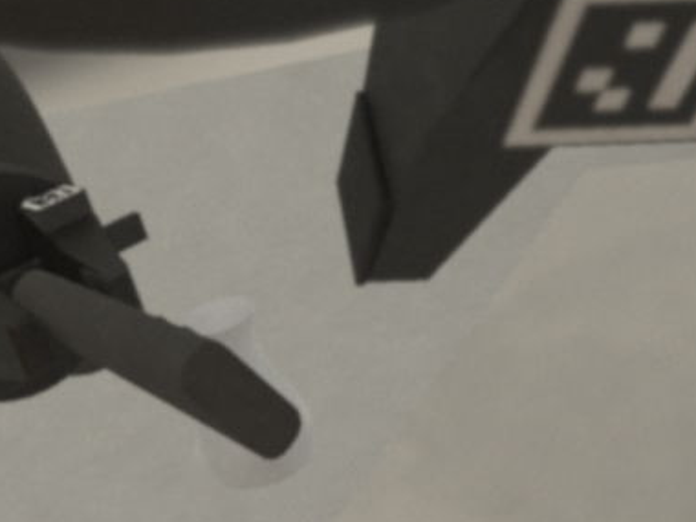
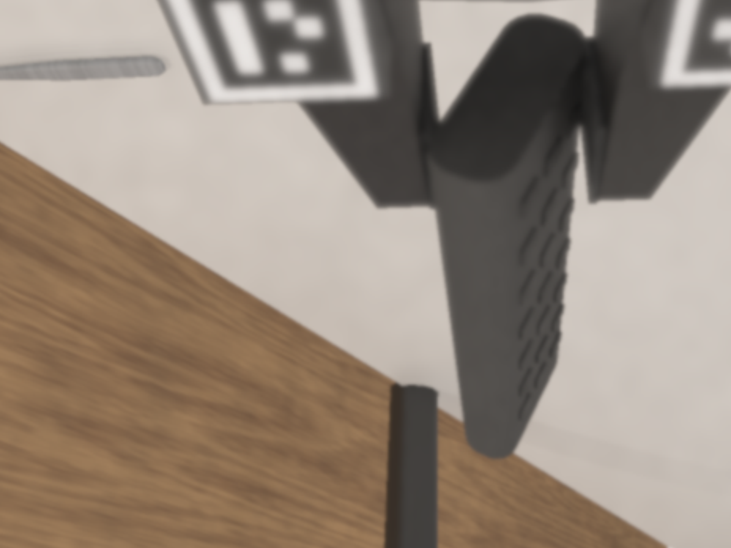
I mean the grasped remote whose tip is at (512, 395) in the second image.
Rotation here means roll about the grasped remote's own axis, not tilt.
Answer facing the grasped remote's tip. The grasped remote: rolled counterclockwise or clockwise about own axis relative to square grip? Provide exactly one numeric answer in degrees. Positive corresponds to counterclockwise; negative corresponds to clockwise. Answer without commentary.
27
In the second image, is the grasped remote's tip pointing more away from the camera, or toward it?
away
